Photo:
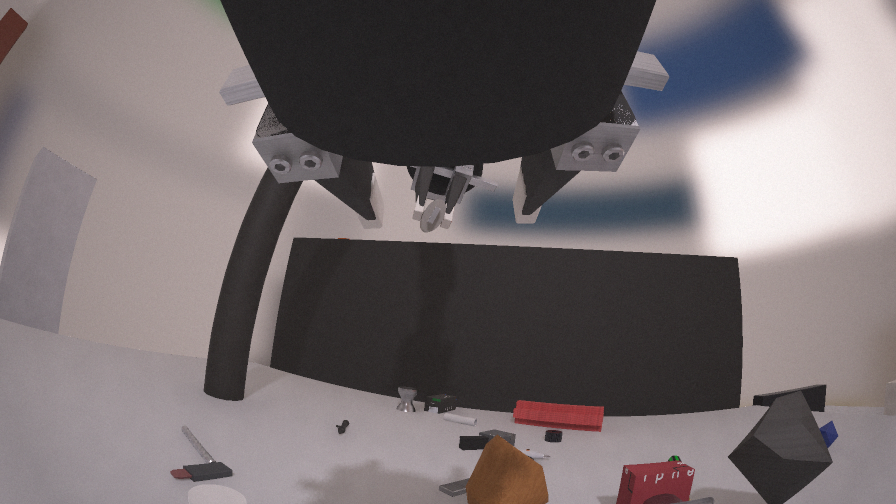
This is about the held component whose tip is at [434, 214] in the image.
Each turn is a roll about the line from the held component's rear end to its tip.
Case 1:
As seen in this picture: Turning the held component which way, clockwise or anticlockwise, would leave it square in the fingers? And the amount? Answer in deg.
Anticlockwise, 12°

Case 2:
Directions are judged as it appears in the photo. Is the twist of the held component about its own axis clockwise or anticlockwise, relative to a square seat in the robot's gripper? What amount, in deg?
Clockwise, 12°

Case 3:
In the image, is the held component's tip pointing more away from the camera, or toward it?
Toward

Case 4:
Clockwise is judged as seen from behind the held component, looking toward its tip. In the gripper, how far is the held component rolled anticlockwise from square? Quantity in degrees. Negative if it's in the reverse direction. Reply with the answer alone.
12

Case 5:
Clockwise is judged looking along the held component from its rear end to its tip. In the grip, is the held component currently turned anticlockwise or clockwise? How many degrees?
Anticlockwise, 12°
